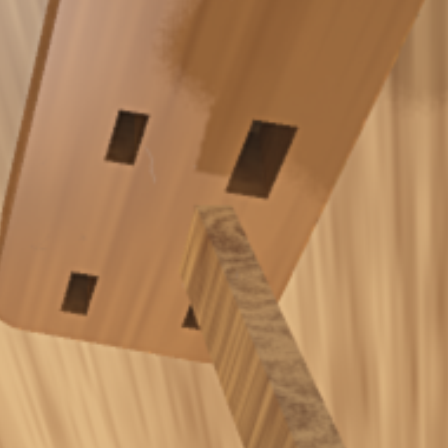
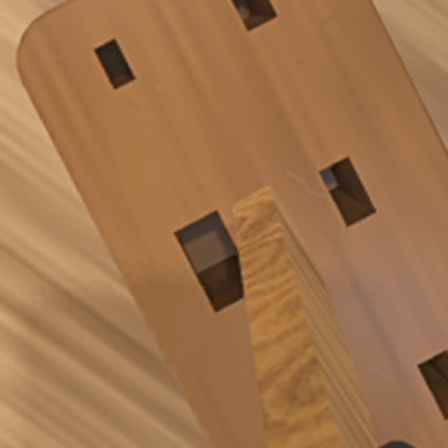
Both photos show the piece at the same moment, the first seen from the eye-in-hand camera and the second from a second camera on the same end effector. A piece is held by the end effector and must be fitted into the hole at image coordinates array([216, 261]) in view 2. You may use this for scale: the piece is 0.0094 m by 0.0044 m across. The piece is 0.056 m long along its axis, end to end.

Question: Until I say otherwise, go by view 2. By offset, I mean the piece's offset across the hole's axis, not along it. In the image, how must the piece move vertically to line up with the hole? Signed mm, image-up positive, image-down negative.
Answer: -6.4 mm

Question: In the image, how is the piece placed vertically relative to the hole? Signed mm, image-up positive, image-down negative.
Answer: +6.4 mm

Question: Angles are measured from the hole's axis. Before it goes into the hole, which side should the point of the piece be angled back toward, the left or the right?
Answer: It should be angled back toward the left.

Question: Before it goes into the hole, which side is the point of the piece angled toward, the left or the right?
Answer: It's angled toward the right.

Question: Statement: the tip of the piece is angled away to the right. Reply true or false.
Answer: true

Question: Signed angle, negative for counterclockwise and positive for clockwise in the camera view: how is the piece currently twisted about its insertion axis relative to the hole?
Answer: -5°

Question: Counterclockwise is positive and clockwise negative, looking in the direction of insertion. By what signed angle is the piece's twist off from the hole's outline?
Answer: +5°

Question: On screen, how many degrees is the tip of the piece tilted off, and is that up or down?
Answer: 8°, up

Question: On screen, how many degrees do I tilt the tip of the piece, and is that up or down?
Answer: 8°, down

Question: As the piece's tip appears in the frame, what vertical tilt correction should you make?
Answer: Tip tilted down

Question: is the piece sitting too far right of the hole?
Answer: yes

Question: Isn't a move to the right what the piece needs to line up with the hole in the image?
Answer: No
